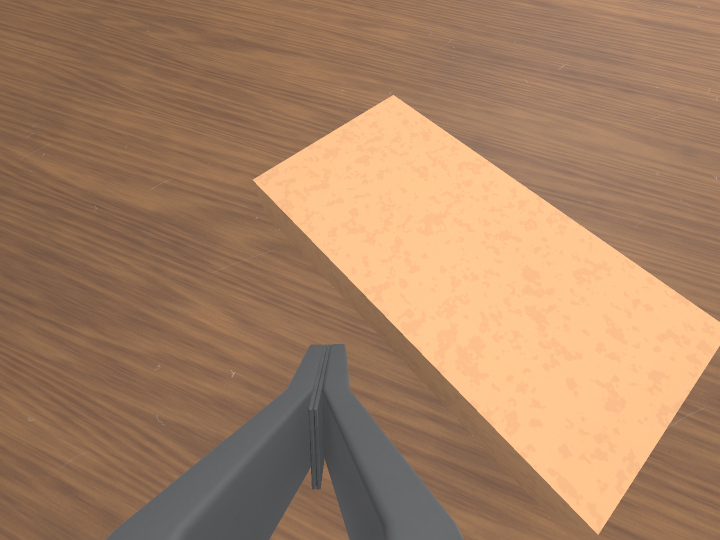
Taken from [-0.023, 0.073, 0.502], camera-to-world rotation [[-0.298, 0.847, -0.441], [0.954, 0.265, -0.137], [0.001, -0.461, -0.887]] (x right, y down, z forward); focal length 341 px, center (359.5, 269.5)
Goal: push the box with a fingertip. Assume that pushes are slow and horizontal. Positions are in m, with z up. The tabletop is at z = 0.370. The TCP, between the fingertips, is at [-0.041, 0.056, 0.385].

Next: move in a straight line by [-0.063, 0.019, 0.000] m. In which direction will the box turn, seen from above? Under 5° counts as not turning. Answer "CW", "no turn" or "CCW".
CW

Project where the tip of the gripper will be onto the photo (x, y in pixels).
[425, 234]

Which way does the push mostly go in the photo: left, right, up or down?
up

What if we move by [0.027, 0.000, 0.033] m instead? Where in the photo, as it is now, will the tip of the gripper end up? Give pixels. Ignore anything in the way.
[272, 466]

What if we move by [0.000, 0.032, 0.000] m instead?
[423, 403]
